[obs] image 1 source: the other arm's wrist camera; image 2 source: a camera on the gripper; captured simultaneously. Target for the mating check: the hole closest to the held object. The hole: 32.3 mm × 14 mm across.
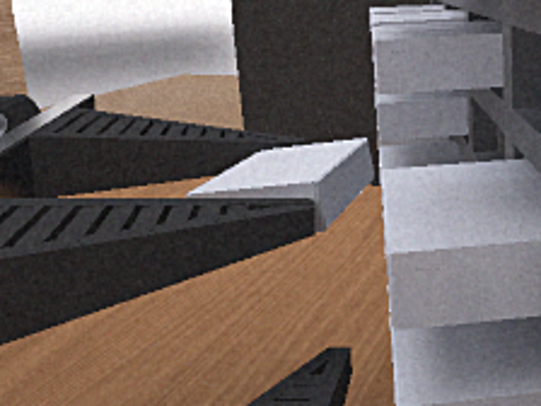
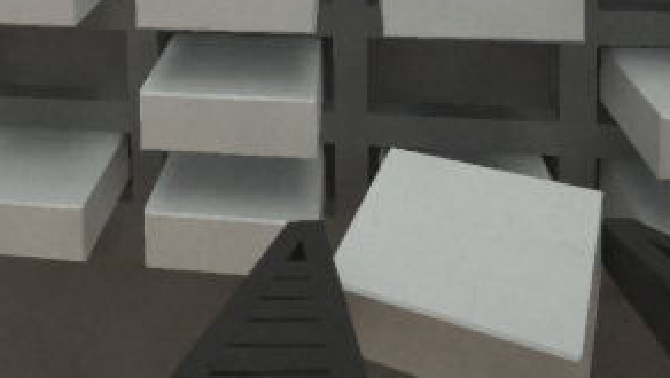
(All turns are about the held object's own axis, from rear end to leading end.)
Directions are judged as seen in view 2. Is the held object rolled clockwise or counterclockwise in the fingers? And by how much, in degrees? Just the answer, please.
5 degrees counterclockwise
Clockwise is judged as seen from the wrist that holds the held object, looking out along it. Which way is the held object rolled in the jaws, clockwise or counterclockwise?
Counterclockwise
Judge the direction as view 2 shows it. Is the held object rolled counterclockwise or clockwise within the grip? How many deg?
5 degrees counterclockwise
